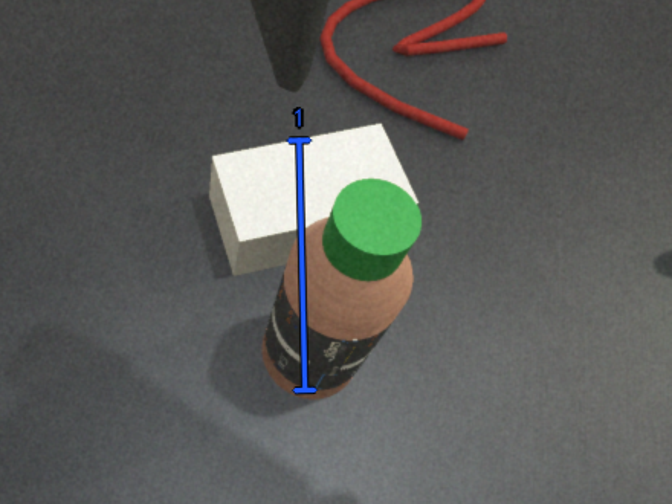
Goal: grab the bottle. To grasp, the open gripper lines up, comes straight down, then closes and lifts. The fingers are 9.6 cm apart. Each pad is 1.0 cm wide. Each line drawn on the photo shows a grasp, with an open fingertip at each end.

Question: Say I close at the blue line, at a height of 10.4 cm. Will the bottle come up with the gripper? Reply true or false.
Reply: false
